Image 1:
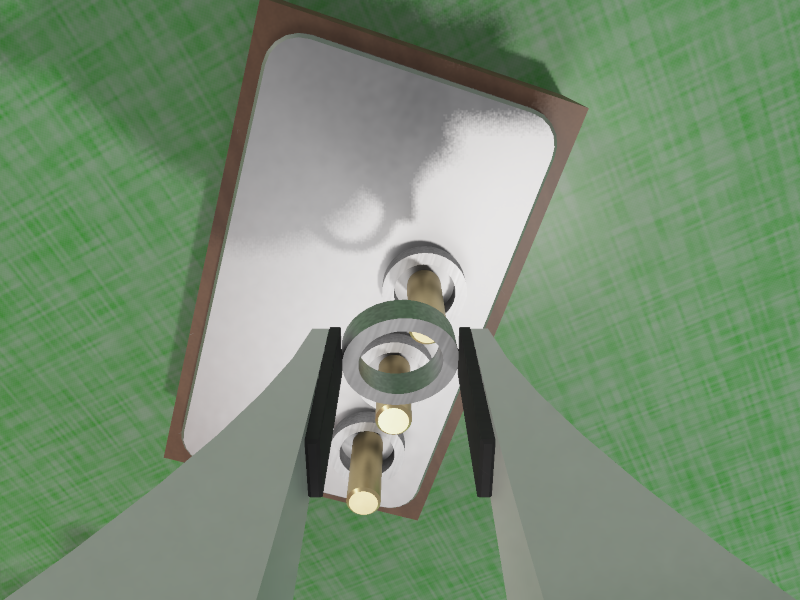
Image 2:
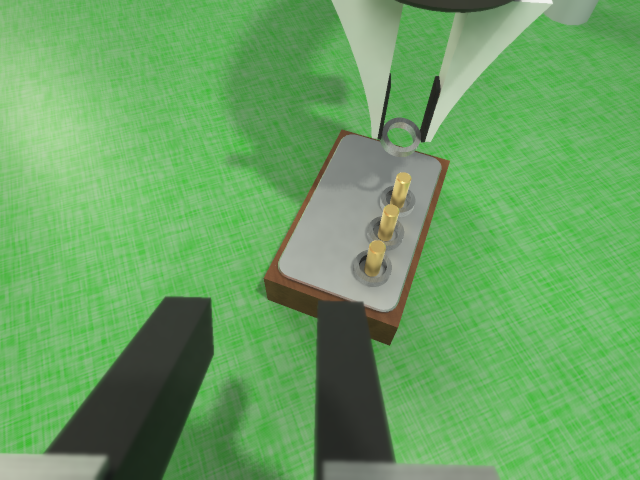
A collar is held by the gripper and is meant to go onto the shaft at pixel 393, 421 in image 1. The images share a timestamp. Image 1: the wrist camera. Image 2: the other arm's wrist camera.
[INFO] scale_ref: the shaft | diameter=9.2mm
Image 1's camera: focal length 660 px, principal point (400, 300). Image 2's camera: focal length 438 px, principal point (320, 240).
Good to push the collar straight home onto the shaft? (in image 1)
Not yet. Swing the collar's rear end 5 degrees left and 14 degrees toward the camera, pivoting on its leading end. Shift the collar 33.1 mm away from the camera. Then guide it straight on.
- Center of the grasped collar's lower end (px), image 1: (398, 343)
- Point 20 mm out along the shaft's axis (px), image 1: (392, 472)
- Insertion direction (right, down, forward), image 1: [0.00, -0.40, 0.92]
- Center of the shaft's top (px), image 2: (391, 209)
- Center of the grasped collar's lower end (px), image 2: (399, 140)
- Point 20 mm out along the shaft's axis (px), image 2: (397, 187)
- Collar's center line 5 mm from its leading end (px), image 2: (401, 135)
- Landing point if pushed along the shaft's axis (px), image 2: (392, 166)
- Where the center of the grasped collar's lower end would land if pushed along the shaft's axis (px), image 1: (398, 298)
